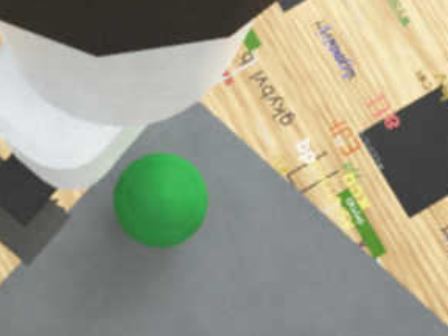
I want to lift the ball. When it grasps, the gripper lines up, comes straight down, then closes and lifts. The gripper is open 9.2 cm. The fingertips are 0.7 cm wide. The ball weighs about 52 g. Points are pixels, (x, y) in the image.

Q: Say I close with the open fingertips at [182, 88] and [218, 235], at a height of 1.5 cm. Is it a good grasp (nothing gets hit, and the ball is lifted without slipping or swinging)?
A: No.
